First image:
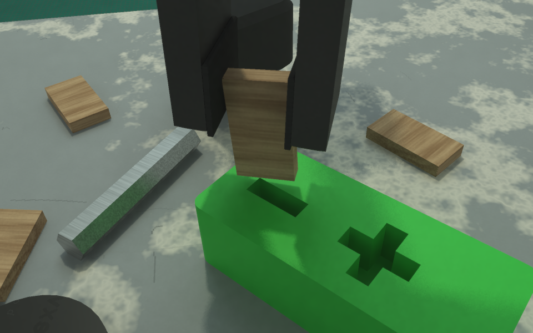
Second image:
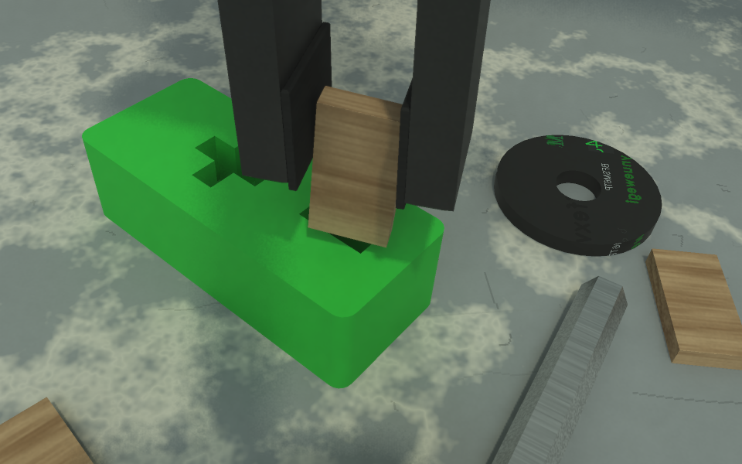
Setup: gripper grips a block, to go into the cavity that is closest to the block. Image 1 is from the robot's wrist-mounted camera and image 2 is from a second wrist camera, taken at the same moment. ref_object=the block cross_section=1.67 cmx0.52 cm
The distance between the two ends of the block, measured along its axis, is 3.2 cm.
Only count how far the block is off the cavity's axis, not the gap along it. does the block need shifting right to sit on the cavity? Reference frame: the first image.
yes

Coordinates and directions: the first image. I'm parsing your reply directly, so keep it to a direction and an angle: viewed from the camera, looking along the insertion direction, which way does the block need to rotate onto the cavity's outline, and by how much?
clockwise 25°

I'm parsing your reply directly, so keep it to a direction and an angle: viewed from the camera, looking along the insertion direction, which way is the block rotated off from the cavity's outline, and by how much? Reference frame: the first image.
counterclockwise 25°

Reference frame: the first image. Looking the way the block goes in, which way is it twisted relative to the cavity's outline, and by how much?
Counterclockwise, 25°

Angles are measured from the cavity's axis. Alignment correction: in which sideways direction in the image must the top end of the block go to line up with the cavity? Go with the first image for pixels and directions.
Right

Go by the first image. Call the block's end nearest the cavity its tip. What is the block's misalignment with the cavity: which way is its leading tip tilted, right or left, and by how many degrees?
Right, 3 degrees

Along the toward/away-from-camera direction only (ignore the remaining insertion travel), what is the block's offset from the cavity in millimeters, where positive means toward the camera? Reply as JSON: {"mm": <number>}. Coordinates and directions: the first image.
{"mm": -5.3}

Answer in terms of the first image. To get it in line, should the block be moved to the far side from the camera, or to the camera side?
To the camera side, 5.3 mm.

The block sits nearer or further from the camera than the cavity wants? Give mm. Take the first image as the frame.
Further, 5.3 mm.

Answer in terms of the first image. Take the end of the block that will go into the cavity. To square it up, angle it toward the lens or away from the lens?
Away from the lens
